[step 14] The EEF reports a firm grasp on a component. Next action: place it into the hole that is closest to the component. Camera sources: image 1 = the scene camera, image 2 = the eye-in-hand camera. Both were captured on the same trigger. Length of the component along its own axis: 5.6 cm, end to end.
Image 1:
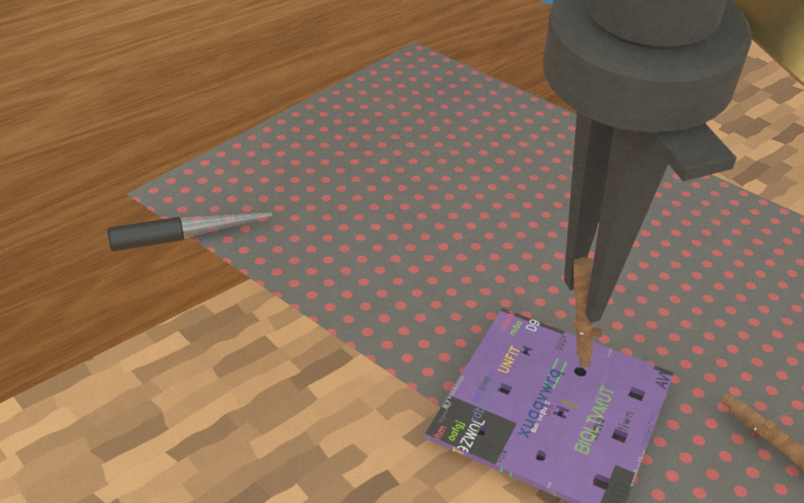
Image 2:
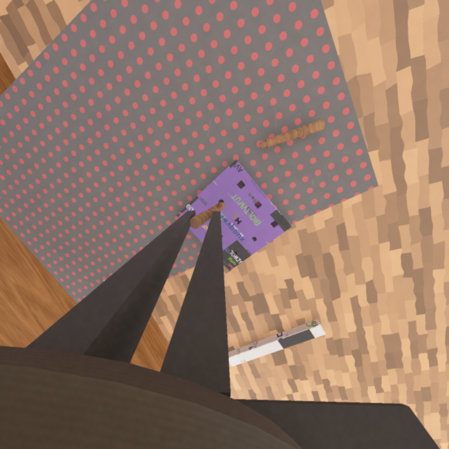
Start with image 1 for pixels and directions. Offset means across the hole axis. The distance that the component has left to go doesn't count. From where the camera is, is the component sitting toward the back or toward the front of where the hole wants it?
front
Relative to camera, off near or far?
Near
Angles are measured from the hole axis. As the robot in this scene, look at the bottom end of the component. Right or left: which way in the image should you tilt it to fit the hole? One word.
left
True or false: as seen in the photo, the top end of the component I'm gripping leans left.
True
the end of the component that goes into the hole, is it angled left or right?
right
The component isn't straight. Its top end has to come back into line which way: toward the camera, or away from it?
toward
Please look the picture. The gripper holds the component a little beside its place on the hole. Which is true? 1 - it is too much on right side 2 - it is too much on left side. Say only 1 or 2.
1
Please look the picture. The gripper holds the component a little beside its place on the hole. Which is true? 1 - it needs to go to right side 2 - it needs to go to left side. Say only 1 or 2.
2
